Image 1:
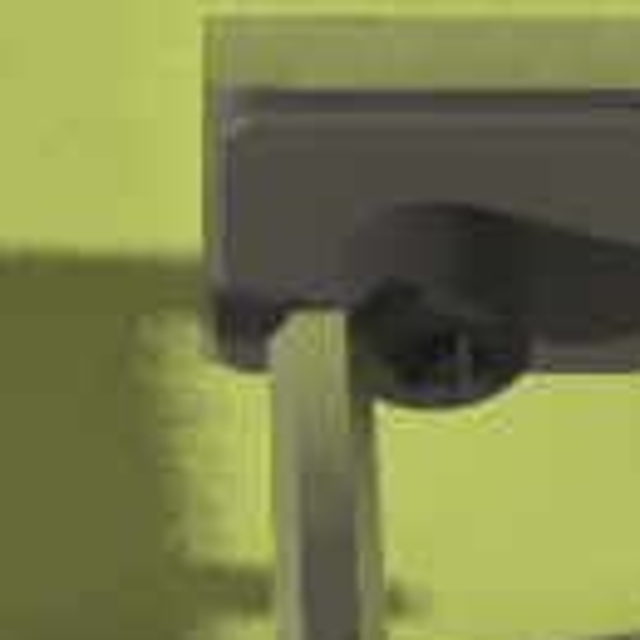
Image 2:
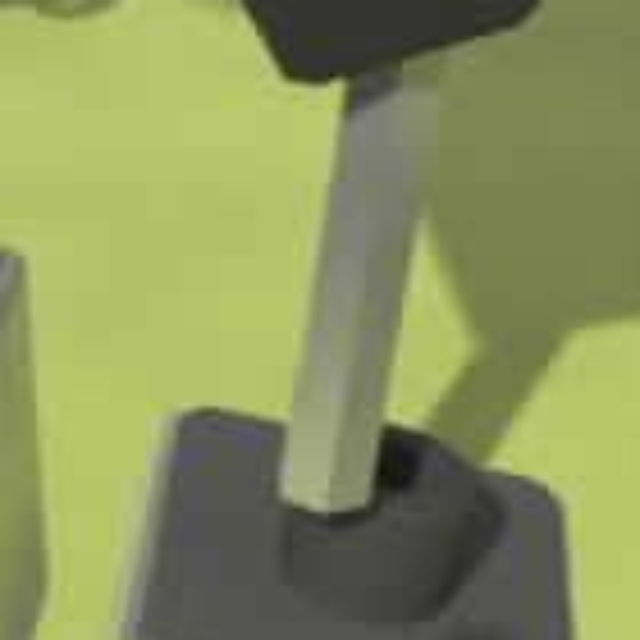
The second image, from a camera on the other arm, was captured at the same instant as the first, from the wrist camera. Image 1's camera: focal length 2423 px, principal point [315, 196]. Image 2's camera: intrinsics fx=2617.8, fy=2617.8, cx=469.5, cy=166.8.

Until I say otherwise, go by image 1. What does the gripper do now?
Swing the held bit's rear end 5° away from the camera, pivoting on its tip. Turn it 3° clockwise, as seen from its rear end. Move the held bit 8.6 mm right and 6.5 mm away from the camera. Then slide it straight in.
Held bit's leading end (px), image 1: [319, 336]
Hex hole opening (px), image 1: [437, 362]
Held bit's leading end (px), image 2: [322, 492]
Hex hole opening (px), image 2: [394, 465]
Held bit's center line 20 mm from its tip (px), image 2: [364, 247]
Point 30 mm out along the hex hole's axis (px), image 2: [494, 114]
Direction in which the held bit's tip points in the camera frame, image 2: [-0.17, 0.91, 0.38]
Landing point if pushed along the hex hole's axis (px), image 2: [317, 510]
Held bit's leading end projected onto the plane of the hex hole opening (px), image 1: [318, 319]

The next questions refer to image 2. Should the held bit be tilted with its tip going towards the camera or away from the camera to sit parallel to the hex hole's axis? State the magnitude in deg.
1° towards

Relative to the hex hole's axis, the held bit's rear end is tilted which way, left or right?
Left

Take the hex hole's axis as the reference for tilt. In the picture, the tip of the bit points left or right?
right

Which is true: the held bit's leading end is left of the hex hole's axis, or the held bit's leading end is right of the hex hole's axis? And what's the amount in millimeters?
4.7 mm left

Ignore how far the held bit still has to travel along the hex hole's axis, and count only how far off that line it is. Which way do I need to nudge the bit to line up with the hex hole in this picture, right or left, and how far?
Right, 4.7 mm

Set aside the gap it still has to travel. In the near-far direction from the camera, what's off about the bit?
It's too near the camera.
